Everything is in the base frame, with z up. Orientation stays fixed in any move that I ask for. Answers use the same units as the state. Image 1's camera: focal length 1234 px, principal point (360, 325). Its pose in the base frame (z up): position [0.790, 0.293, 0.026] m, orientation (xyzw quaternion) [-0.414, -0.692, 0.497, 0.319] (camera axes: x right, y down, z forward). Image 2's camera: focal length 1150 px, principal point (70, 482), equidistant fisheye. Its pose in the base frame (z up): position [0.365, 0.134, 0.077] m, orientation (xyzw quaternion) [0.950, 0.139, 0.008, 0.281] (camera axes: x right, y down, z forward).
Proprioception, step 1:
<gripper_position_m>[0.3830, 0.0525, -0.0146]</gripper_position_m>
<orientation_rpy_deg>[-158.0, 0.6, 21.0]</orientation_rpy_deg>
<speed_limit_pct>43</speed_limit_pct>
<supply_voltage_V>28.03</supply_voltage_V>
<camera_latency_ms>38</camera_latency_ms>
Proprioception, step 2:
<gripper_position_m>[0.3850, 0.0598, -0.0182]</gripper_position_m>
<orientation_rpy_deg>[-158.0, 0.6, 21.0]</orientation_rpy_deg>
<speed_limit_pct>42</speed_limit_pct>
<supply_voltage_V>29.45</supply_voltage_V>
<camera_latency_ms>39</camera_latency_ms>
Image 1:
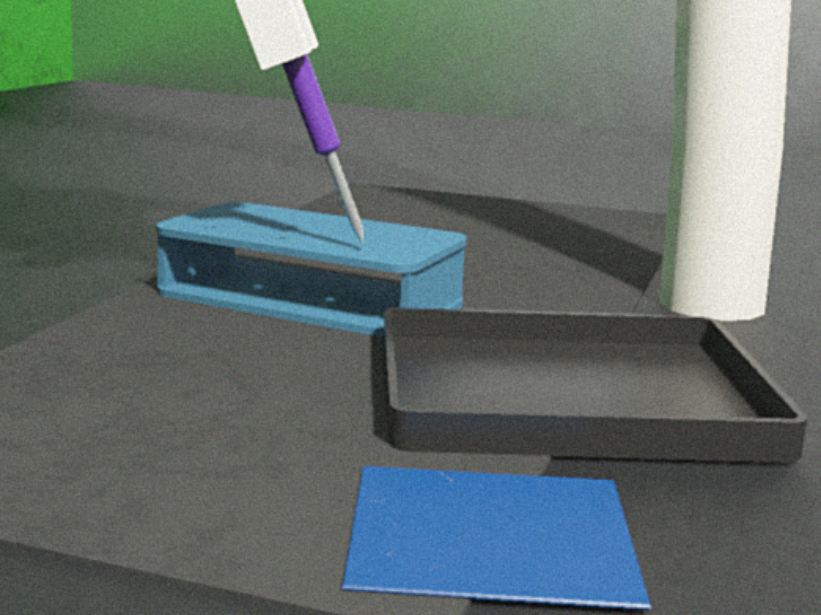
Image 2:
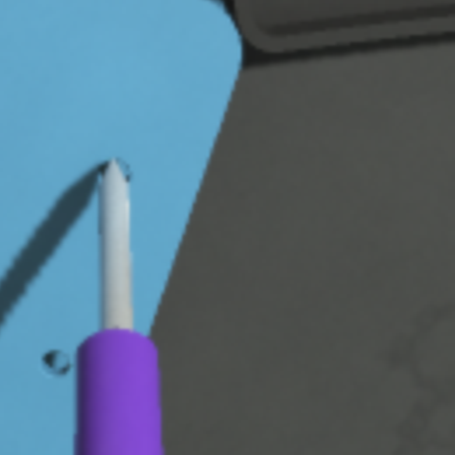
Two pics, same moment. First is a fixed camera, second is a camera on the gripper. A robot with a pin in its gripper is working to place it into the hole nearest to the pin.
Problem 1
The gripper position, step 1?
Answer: [0.3830, 0.0525, -0.0146]
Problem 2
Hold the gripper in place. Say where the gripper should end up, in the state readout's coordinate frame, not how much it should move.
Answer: [0.3850, 0.0598, -0.0182]
